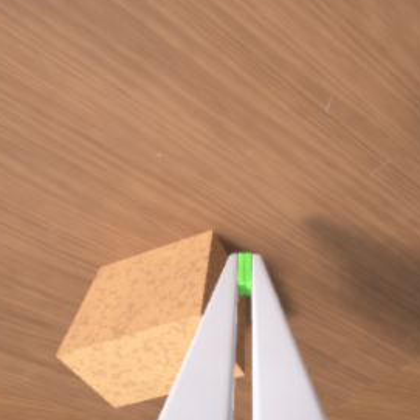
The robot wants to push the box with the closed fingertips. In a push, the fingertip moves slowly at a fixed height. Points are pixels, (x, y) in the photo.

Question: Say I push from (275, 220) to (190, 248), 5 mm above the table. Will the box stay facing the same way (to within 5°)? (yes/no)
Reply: no
